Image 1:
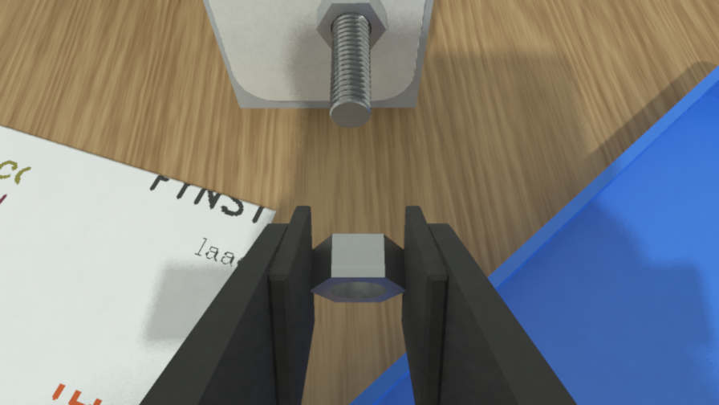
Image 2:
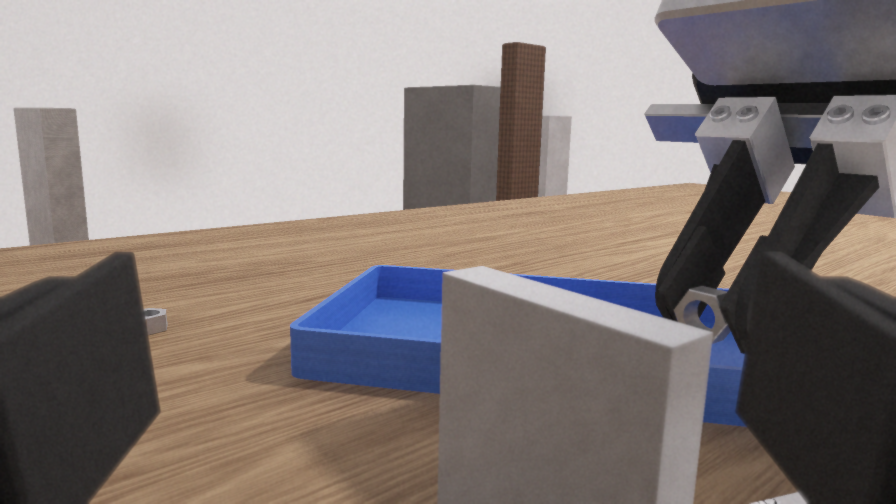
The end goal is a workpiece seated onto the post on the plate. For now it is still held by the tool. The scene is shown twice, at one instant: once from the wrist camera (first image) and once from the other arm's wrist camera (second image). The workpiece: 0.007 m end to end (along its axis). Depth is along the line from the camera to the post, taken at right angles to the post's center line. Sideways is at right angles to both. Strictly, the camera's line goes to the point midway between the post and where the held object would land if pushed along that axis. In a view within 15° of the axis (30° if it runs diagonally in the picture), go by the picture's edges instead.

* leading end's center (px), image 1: (358, 248)
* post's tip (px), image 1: (350, 115)
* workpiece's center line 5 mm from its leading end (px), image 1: (358, 279)
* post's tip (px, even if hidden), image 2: (641, 338)
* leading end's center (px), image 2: (698, 316)
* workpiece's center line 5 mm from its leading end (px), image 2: (709, 313)
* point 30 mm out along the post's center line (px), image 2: (710, 315)
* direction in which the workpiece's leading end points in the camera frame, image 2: [-0.78, 0.10, -0.62]
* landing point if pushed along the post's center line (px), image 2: (636, 337)
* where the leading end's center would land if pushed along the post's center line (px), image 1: (357, 116)
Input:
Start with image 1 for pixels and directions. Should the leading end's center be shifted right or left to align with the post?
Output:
left
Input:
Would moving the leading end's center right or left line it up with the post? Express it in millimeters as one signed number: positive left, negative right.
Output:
1.4
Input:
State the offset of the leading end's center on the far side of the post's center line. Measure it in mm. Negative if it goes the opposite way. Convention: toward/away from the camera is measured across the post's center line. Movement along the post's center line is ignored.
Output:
0.2
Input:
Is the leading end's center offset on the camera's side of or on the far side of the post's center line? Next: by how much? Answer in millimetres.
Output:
0.2 mm to the far side
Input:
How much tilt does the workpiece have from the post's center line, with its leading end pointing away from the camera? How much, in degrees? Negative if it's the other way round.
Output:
-1
